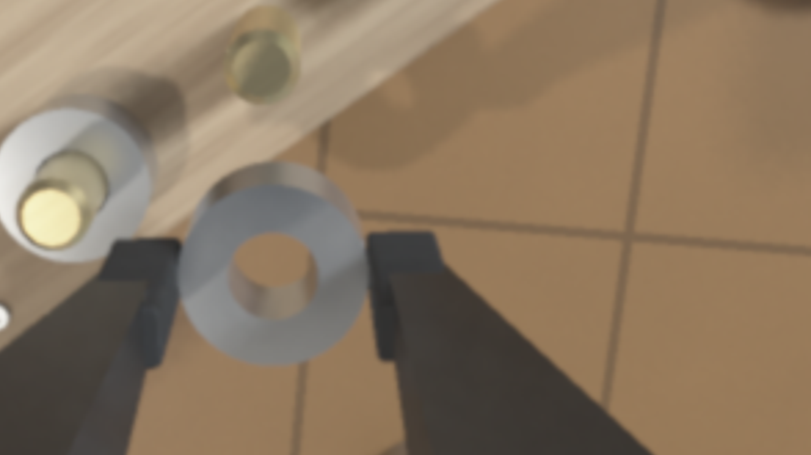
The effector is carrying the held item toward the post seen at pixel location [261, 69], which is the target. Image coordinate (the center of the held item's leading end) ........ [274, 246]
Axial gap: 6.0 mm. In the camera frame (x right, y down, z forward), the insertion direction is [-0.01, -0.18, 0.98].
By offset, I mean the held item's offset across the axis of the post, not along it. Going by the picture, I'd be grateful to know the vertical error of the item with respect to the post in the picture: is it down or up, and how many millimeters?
Down, 25.4 mm

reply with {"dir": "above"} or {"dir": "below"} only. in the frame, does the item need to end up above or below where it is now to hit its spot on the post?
{"dir": "above"}

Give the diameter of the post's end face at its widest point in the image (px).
58 px

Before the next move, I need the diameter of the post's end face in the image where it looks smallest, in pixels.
56 px

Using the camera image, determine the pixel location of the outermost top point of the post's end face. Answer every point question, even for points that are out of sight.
[261, 40]

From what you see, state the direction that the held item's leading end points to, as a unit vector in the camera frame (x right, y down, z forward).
[0.00, -0.18, 0.98]

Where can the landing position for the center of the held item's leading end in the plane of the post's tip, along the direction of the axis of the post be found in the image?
[275, 233]

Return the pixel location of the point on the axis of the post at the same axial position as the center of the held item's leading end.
[260, 76]
